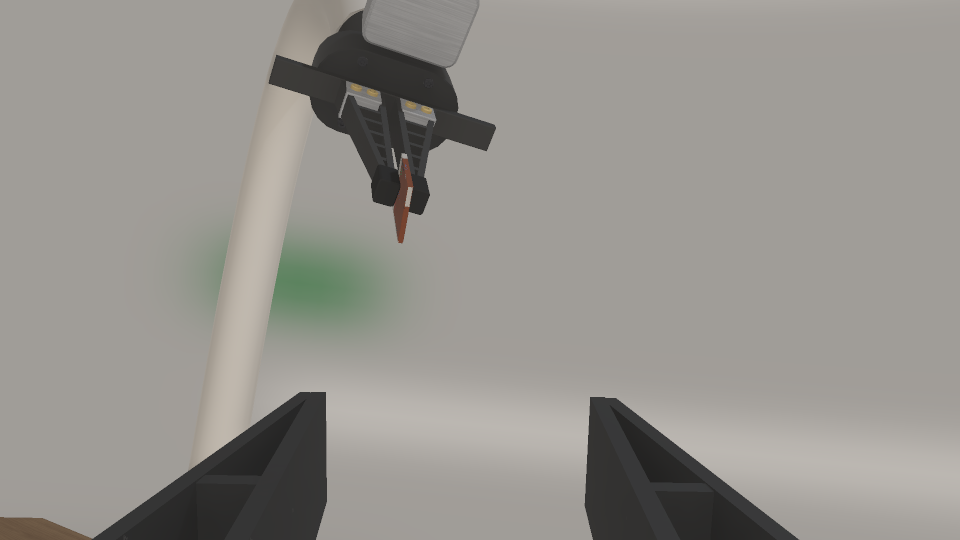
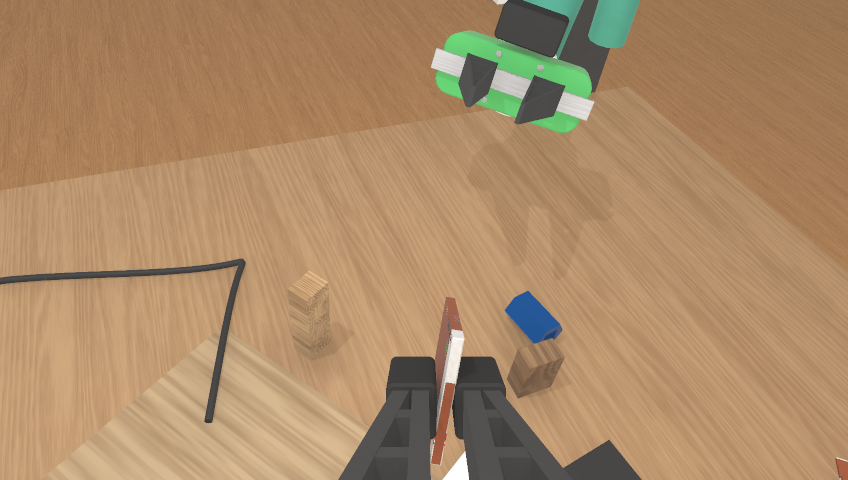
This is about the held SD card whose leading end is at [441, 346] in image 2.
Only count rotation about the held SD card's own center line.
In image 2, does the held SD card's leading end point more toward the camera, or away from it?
away

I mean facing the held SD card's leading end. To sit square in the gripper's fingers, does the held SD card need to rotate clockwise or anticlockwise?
clockwise

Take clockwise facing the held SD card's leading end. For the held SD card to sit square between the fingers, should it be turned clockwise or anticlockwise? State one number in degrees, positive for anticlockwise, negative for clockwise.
-10

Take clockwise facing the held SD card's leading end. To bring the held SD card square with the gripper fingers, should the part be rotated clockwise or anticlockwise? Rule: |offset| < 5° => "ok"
clockwise

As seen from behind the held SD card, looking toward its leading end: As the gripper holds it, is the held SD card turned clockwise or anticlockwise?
clockwise
